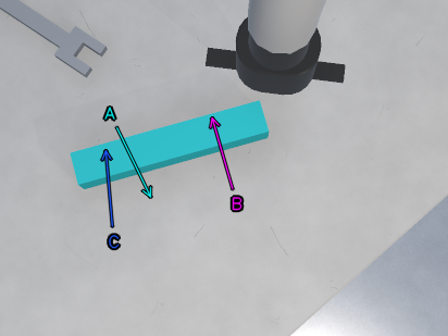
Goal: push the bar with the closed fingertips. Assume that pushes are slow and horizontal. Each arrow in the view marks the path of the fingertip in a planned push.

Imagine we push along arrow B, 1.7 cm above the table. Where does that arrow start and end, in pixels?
From [232, 188] to [212, 118]

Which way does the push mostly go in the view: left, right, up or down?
up

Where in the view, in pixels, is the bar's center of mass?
[171, 145]

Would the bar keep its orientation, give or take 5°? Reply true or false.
false
